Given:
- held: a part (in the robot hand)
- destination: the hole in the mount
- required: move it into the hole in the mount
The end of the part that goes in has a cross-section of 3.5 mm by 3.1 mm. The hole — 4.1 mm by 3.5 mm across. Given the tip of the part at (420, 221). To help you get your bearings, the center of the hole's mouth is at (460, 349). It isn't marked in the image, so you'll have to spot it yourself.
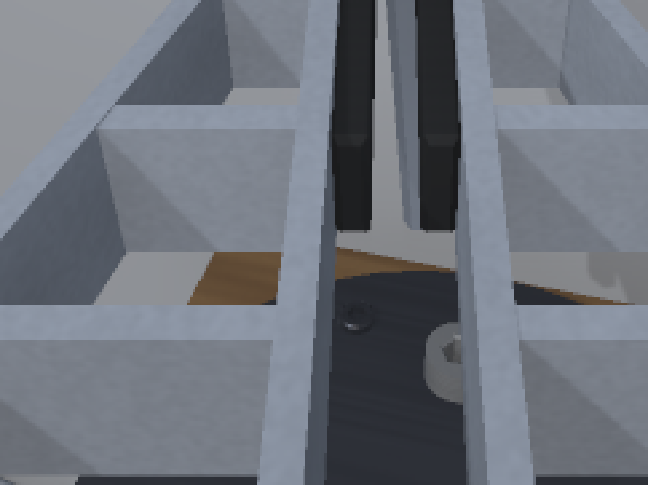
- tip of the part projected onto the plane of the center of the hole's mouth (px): (411, 389)

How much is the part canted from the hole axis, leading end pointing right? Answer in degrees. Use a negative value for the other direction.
5

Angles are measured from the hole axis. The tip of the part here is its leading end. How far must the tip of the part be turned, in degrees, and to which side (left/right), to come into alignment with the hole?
5 degrees, left

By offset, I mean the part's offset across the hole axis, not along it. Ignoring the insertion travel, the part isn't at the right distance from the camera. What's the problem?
It's too close to the camera.

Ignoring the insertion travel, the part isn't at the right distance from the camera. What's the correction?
Move it farther from the camera.
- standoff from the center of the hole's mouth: 26.3 mm

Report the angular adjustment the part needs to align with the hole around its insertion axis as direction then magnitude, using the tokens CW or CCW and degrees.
CW 13
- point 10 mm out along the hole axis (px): (465, 290)
